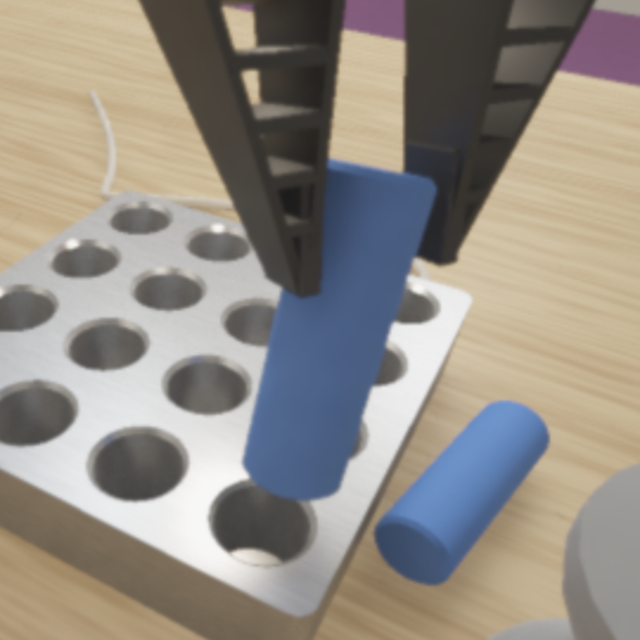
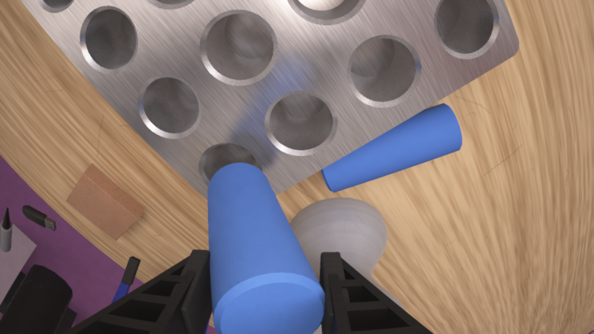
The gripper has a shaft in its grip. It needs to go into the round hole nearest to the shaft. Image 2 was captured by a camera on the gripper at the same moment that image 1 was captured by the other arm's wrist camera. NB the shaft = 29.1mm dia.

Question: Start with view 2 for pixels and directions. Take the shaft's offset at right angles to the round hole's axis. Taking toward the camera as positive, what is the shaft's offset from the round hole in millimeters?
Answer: 3 mm
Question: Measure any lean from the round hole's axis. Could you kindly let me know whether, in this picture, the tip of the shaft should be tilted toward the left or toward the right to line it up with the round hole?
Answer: The tip should be tilted toward the right.
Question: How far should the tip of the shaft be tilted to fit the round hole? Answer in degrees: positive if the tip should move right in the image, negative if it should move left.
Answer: +10°
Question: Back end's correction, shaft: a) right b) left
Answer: b
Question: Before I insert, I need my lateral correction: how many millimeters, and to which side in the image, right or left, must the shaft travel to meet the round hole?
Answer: 7 mm, left
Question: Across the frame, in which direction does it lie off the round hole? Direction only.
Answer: right
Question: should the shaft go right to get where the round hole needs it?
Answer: no
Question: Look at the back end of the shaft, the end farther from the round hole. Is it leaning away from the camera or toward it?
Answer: Toward it
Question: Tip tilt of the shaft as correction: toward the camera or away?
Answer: As correction, the tip should be tilted 19° toward the camera.
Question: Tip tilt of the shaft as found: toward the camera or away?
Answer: As found, the tip is tilted 19° away from the camera.
